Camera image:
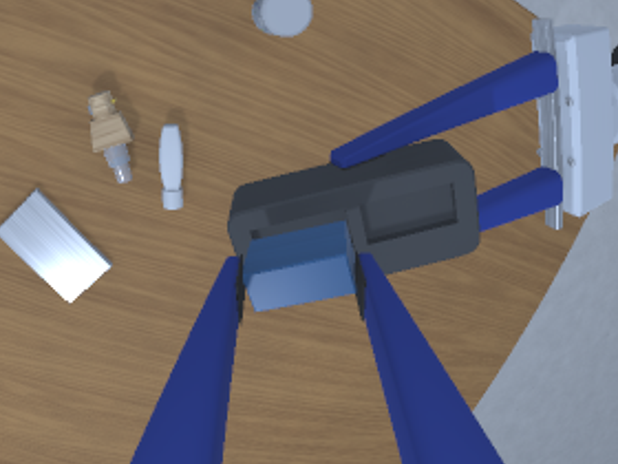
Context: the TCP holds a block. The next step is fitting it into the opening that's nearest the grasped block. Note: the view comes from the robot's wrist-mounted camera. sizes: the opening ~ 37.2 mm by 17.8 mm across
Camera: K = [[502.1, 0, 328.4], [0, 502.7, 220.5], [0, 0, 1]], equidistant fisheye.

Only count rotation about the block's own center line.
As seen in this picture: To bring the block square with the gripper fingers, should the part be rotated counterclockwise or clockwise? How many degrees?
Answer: Clockwise, 15 deg
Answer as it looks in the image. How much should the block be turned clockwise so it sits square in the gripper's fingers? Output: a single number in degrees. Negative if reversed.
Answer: +15
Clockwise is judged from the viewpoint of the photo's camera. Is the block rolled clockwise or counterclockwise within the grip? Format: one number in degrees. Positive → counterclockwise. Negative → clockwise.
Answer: +15
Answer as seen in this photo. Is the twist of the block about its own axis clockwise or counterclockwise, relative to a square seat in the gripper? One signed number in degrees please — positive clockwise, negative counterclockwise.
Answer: -15
